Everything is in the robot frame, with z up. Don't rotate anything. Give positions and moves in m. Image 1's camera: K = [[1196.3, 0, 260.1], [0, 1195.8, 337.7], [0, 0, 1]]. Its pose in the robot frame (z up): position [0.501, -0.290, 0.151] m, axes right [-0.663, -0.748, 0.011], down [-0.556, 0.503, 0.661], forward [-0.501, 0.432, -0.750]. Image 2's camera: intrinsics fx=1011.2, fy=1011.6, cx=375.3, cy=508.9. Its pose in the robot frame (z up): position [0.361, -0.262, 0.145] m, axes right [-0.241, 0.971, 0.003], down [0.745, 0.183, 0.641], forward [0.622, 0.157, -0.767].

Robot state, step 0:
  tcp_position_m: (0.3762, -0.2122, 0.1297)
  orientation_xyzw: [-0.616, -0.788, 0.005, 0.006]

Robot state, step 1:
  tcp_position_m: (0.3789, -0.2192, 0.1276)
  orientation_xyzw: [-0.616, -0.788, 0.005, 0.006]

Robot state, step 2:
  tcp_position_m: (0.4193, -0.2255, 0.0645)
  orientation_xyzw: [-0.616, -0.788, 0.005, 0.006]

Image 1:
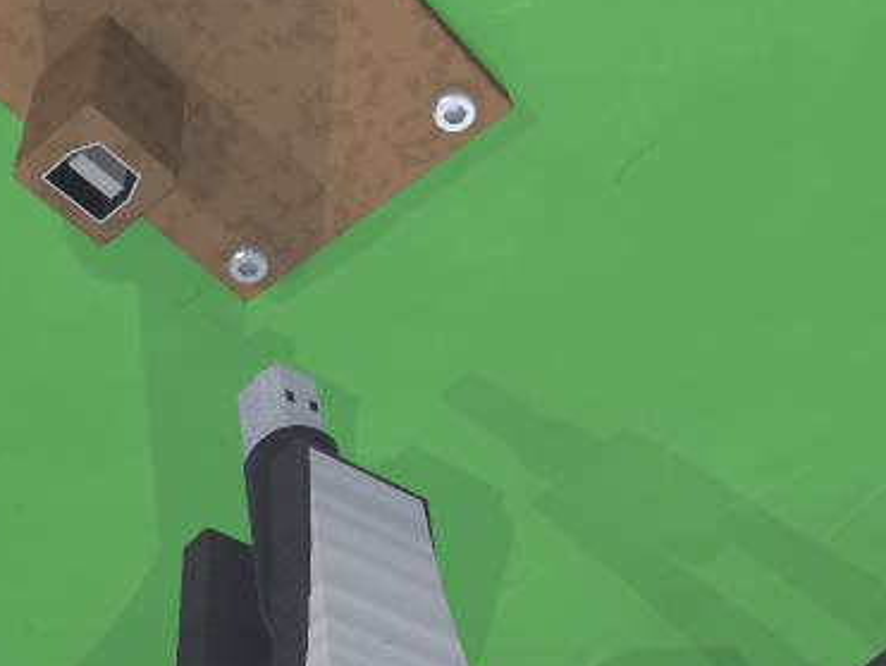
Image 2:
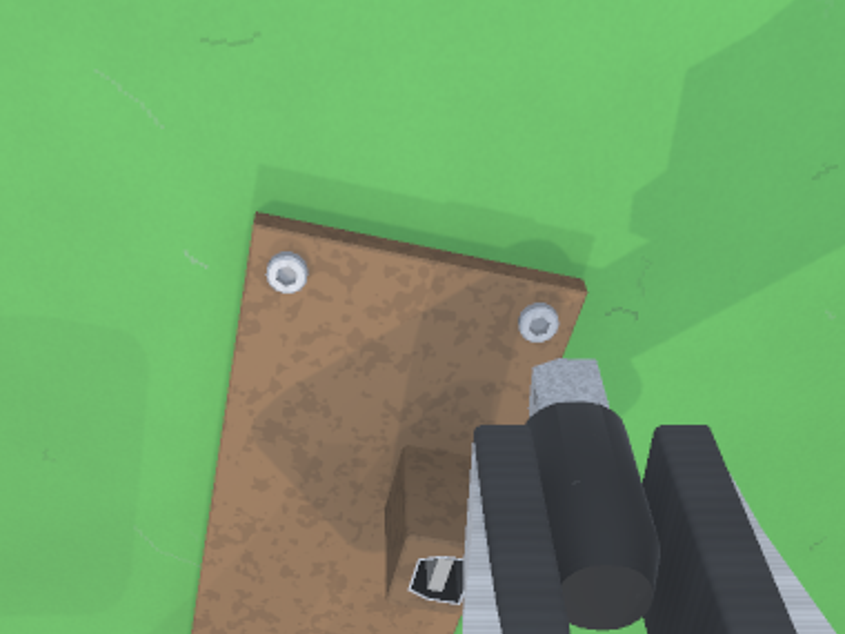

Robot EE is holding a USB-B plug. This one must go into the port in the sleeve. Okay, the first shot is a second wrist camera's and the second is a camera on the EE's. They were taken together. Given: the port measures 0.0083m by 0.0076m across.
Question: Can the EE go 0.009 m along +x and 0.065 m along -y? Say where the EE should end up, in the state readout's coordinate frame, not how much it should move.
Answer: (0.4283, -0.2905, 0.0645)
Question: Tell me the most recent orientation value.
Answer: [-0.616, -0.788, 0.005, 0.006]
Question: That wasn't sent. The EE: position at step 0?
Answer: (0.3762, -0.2122, 0.1297)
